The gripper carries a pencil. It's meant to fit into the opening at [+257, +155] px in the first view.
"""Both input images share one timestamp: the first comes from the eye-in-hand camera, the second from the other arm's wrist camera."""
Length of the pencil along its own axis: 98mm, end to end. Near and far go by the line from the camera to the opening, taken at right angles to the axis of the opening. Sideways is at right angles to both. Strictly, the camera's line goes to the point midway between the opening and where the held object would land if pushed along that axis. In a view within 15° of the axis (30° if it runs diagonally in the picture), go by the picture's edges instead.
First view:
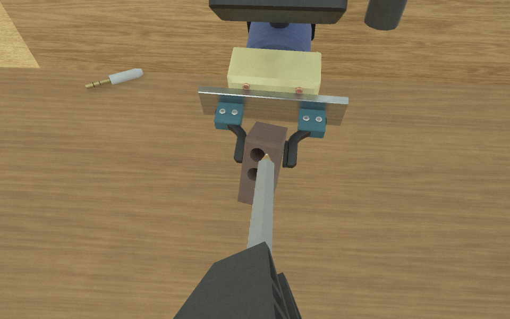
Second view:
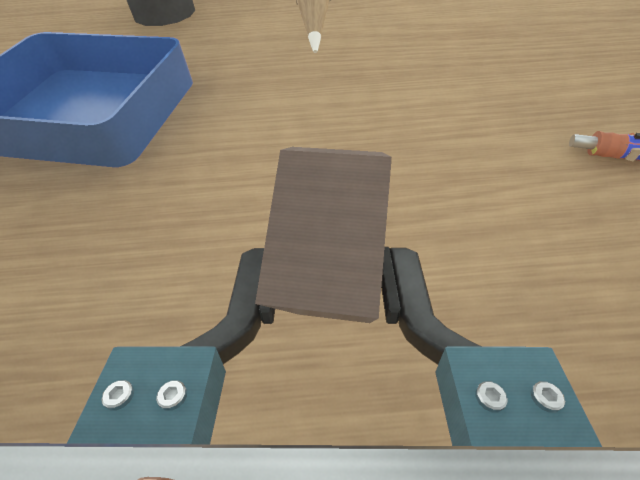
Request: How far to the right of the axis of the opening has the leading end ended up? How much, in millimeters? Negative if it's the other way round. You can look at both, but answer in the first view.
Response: 4

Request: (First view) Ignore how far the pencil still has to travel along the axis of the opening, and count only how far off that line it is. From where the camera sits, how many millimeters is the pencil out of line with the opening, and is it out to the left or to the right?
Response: 4 mm, to the right

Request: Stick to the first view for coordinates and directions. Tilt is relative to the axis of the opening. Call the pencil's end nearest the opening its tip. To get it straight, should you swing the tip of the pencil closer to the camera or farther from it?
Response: closer

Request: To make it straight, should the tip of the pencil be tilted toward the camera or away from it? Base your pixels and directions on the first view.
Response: The tip should be tilted 5° toward the camera.

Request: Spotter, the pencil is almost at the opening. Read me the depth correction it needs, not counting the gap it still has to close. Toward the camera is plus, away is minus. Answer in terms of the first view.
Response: -12 mm

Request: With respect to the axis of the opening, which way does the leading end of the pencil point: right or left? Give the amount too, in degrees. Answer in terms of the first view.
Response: 8° left

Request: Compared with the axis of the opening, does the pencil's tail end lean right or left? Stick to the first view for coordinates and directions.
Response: Right
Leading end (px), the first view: (266, 154)
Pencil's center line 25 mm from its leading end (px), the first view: (264, 179)
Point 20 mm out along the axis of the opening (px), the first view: (248, 172)
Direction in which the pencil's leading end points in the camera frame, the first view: [0.08, -0.44, 0.90]
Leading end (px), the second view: (315, 51)
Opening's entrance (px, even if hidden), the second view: (346, 165)
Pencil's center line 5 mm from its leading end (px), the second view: (314, 28)
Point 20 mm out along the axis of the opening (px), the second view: (356, 78)
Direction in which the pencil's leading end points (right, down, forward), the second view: [0.04, 0.98, -0.21]
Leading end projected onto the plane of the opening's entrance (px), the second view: (302, 135)
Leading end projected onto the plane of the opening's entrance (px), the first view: (273, 140)
